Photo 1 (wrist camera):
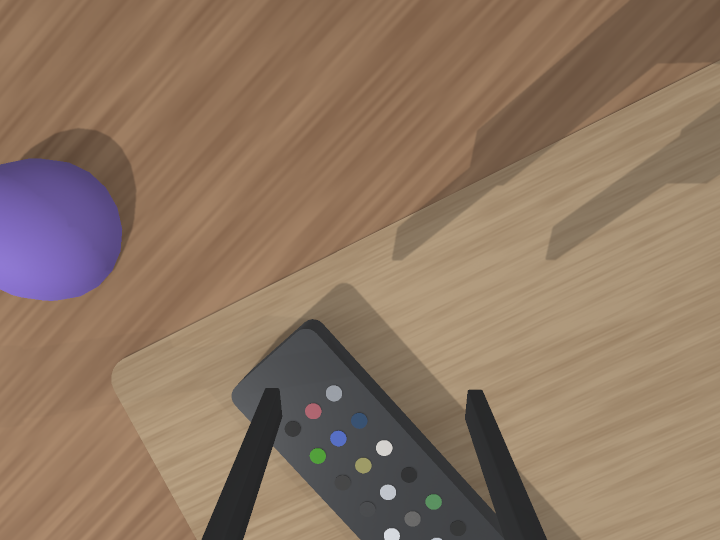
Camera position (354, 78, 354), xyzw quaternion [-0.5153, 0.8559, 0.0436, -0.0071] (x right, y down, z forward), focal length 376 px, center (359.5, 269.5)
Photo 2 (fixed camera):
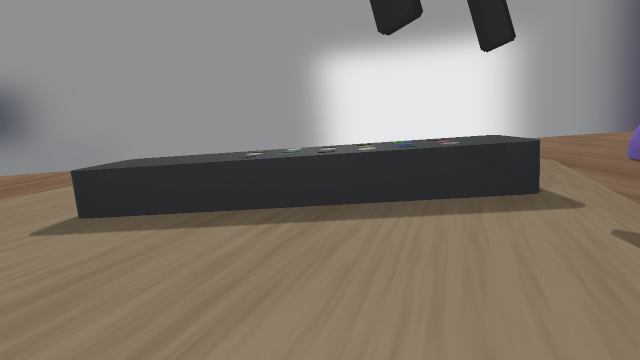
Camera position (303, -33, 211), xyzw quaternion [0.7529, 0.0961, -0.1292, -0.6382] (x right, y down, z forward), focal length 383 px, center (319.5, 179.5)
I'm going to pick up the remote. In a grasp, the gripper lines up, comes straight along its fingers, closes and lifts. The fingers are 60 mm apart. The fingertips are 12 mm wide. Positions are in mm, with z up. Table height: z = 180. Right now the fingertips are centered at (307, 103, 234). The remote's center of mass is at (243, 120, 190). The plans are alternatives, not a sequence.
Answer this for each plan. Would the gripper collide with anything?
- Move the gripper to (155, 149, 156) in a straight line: Yes
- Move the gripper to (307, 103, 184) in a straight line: Yes
